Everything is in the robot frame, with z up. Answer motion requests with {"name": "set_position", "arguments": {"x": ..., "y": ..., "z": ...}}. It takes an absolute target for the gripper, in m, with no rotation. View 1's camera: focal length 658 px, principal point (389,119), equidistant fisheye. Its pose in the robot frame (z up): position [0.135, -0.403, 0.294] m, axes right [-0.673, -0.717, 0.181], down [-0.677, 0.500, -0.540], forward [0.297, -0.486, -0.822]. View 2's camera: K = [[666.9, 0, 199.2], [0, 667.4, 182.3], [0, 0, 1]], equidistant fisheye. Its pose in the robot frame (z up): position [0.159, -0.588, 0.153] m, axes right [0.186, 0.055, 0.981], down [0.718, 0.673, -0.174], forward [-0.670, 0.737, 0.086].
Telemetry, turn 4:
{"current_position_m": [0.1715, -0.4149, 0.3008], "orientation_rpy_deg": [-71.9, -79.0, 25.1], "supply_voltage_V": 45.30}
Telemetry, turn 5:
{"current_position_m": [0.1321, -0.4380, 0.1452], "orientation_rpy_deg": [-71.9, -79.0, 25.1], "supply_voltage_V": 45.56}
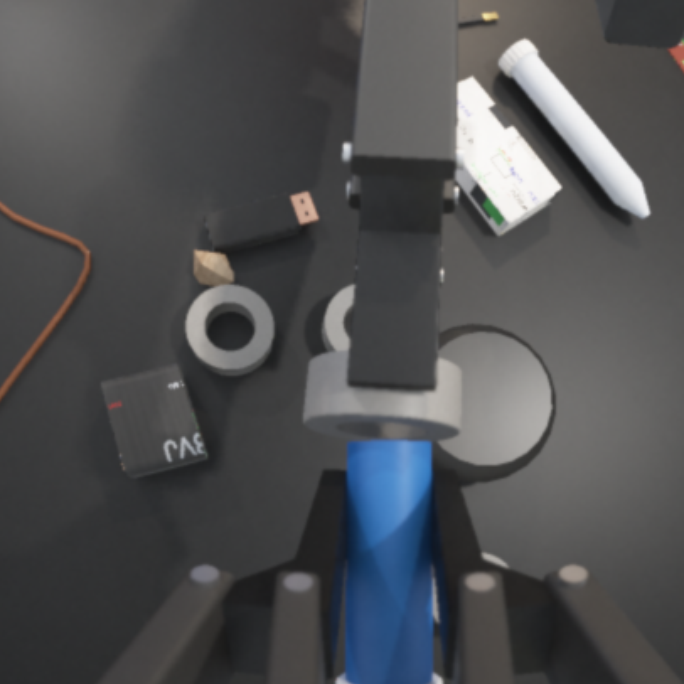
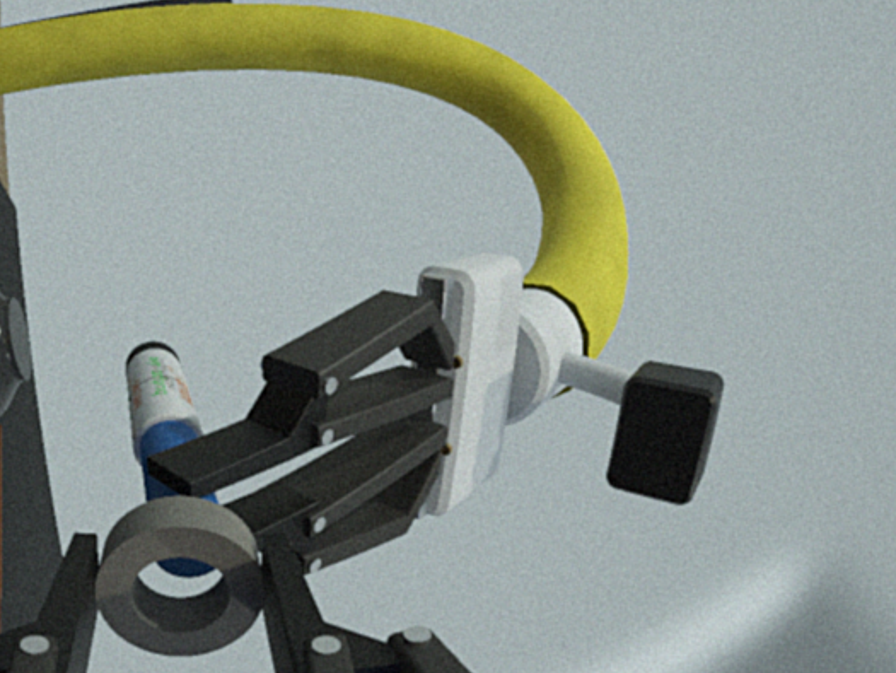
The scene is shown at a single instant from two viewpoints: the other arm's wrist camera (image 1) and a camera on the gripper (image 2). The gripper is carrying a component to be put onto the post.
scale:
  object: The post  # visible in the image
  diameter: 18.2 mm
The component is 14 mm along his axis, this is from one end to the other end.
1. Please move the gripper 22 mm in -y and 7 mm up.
{"name": "set_position", "arguments": {"x": 0.1321, "y": -0.4600, "z": 0.1522}}
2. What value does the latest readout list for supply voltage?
45.56 V
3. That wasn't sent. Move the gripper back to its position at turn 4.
{"name": "set_position", "arguments": {"x": 0.1715, "y": -0.4149, "z": 0.3008}}
